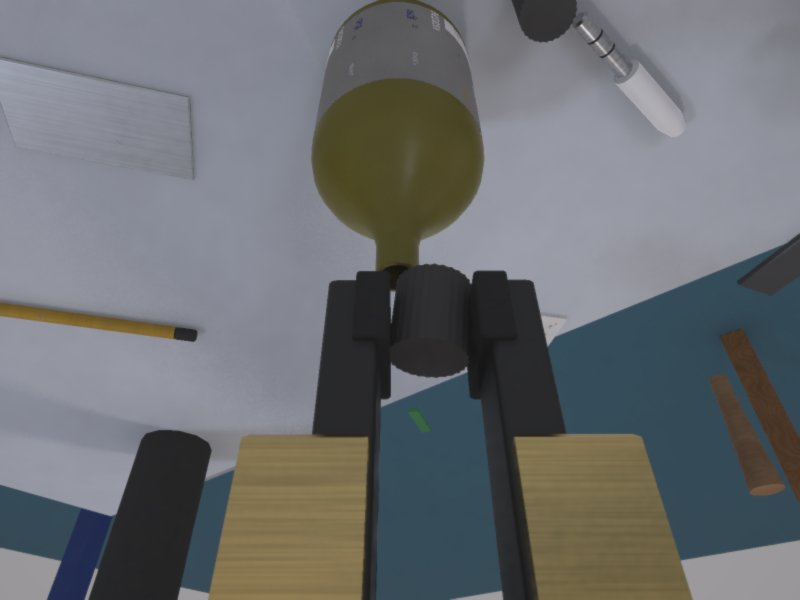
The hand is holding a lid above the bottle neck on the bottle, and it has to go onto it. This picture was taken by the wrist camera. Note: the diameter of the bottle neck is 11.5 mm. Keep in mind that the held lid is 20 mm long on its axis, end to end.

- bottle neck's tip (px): (397, 277)
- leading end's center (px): (434, 287)
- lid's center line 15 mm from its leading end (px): (429, 340)
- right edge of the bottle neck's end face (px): (419, 277)
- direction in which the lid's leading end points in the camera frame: [0.10, -0.82, 0.57]
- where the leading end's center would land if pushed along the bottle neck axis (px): (432, 265)

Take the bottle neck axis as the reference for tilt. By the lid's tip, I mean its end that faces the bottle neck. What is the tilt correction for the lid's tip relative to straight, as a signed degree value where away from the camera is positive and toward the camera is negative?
+5°

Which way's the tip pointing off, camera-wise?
Toward the camera.

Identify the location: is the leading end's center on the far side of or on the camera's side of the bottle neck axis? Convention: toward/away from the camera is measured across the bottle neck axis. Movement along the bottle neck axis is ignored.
camera's side

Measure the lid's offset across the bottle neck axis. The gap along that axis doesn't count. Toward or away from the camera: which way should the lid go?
Away from the camera

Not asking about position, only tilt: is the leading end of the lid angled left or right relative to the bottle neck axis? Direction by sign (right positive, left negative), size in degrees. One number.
6

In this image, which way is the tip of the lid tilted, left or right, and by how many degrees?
Right, 6 degrees
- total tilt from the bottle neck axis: 8°
